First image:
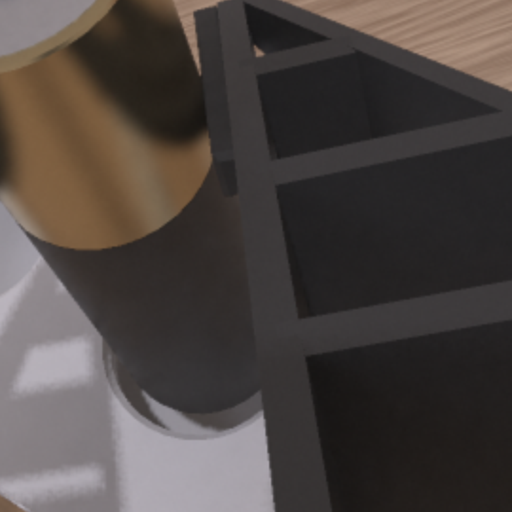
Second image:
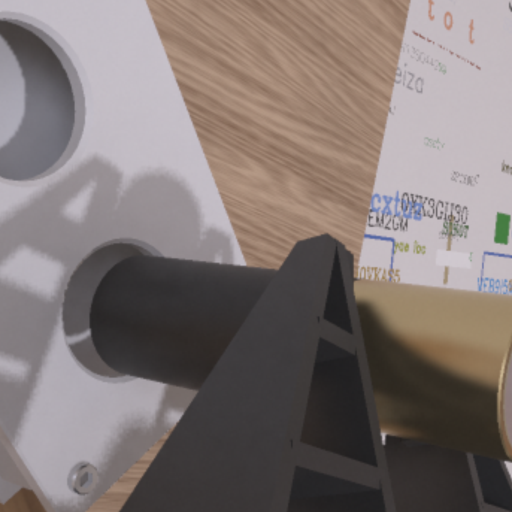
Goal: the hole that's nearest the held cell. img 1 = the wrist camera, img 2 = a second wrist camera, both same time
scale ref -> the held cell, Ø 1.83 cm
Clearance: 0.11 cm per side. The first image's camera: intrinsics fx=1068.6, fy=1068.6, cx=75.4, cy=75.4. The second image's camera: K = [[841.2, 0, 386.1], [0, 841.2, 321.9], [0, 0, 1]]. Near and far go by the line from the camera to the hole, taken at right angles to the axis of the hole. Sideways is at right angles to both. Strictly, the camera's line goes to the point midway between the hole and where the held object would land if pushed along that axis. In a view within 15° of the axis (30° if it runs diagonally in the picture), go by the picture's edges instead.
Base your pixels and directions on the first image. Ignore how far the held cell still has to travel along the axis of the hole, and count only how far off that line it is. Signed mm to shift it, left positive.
0.9 mm
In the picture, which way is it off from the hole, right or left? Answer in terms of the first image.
right
